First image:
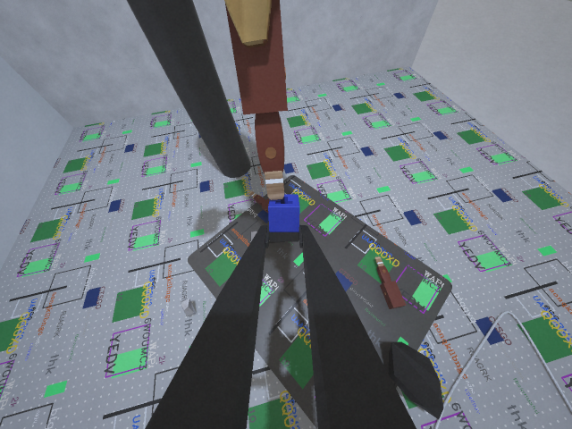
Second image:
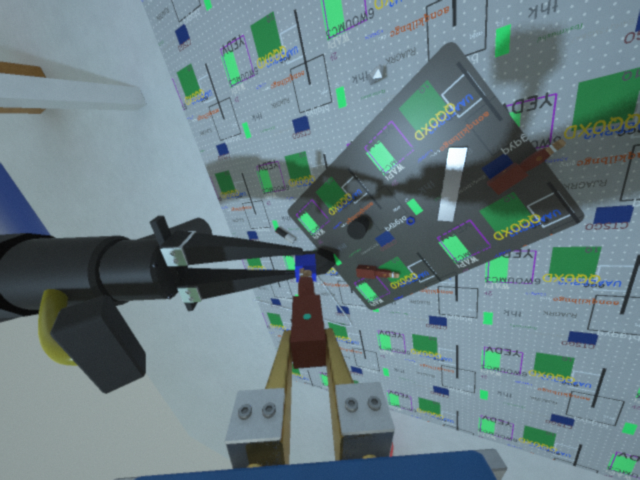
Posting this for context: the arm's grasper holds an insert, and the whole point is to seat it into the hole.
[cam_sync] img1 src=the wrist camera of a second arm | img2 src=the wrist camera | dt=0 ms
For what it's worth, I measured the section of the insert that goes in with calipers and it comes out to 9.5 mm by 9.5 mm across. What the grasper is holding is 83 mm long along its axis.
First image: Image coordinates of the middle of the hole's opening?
[284, 199]
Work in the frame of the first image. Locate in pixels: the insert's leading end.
[276, 197]
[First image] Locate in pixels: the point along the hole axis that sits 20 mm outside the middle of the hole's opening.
[284, 166]
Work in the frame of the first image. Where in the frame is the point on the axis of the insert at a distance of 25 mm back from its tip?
[272, 154]
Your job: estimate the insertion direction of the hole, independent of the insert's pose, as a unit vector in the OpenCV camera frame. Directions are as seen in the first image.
[0.00, 0.88, 0.48]
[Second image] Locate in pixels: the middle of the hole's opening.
[305, 274]
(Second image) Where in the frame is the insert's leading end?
[305, 271]
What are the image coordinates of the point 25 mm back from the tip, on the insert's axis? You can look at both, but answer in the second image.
[306, 289]
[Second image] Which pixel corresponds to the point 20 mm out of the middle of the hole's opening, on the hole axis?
[306, 289]
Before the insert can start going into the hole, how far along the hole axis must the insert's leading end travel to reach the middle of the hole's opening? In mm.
2 mm
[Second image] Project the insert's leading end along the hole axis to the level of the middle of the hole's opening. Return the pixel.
[305, 270]
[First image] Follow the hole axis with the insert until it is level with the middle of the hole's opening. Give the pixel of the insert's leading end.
[277, 200]
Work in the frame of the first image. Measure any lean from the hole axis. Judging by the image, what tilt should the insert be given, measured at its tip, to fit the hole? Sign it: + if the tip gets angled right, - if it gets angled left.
-4.9°
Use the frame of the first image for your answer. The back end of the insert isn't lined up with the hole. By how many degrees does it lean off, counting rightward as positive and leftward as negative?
-4.9°
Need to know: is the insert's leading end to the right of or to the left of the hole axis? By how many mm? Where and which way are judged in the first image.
4 mm left
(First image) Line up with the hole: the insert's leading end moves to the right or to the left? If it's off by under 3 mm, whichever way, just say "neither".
right
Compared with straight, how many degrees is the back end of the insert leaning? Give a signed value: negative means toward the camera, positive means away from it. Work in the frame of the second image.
-4.9°
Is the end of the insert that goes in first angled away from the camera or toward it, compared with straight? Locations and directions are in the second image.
away
